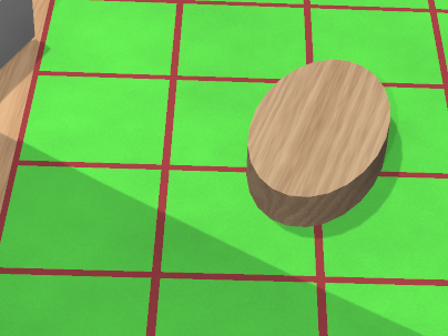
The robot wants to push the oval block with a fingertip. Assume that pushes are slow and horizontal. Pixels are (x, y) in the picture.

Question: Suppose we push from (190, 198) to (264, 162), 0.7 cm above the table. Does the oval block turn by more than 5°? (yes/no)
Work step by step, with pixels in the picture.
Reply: In the picture, it goes mostly right.
The center of mass is at (319, 138).
The push's line passes through the center of mass.
Pushing right, through the center of mass, slides it with almost no turn.
Answer: no
